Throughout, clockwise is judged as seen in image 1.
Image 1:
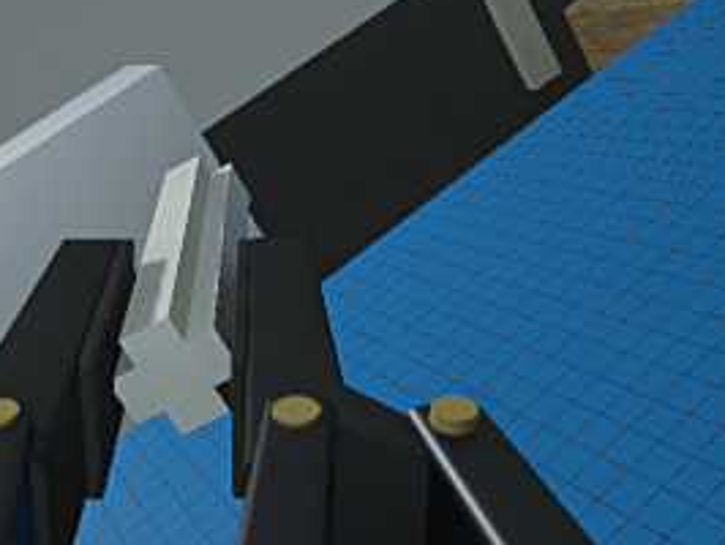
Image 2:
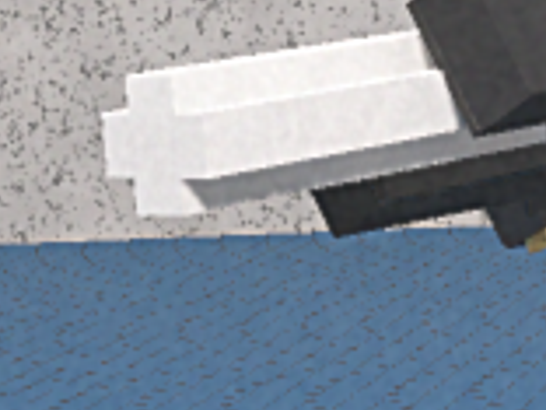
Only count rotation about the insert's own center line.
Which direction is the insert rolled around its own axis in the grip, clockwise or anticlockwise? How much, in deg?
29.0 deg anticlockwise

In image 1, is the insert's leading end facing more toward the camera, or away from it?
away
